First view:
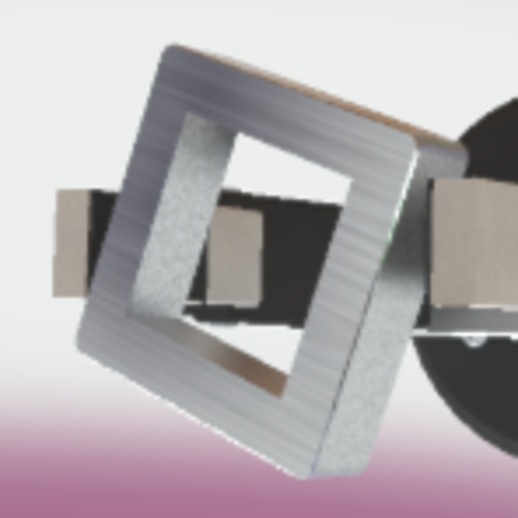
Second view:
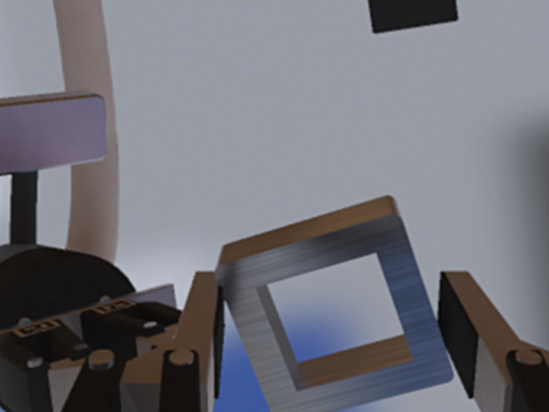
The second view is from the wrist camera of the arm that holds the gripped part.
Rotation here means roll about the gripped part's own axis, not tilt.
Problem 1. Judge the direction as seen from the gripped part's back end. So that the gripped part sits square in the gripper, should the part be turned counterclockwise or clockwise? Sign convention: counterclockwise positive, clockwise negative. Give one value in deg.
-20
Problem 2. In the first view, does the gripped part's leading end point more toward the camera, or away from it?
toward
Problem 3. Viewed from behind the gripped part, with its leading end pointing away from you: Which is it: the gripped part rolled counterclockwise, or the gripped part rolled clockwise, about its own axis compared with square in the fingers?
counterclockwise
